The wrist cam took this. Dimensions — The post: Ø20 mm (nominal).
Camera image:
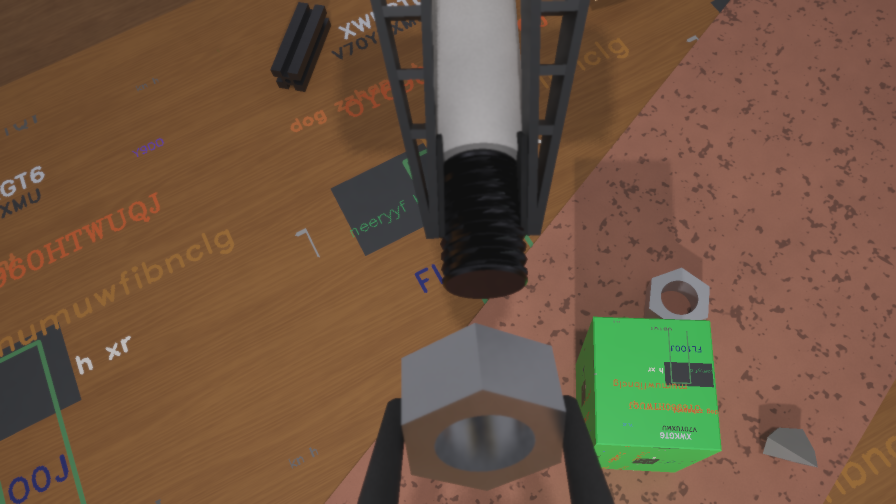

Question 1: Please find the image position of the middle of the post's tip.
(485, 285)
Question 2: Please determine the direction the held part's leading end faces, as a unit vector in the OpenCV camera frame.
[-0.05, -0.67, 0.74]
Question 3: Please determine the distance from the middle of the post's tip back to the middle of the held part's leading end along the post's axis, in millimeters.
20 mm
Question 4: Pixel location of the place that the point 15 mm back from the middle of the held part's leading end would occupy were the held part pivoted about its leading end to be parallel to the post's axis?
(480, 447)
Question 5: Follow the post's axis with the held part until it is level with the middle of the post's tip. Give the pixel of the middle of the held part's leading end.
(473, 294)
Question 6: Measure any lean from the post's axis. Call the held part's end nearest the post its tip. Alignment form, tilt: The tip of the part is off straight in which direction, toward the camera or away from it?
The tip is off straight by 24° away from the camera.
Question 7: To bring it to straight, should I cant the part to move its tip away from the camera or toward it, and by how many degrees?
Tip toward the camera, 24°
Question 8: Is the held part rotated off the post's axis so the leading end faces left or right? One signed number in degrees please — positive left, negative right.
3
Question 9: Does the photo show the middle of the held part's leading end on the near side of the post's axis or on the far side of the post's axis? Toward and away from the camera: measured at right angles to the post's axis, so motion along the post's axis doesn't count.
far side
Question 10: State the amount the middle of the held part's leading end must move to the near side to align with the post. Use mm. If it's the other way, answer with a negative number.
6
